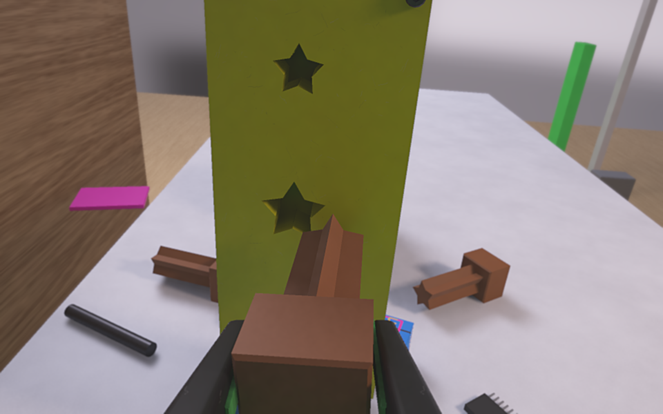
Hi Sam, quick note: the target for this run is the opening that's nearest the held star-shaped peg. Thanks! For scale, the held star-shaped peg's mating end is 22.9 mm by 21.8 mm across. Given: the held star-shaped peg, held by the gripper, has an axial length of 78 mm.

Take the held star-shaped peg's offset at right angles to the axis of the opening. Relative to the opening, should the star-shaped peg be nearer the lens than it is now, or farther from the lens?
Nearer

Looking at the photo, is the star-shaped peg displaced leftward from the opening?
No

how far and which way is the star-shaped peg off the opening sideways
16.7 mm right

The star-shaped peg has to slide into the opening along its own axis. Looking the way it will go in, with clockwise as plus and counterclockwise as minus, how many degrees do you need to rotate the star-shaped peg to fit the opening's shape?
+4°

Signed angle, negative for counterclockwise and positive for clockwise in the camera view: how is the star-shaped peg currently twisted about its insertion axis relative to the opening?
-4°

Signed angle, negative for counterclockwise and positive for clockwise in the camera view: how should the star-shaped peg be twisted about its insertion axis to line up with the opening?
4°

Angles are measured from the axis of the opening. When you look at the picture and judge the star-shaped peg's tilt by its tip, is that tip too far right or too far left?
The tip is too far right.

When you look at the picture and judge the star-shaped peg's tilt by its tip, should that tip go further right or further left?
The tip should go further left.
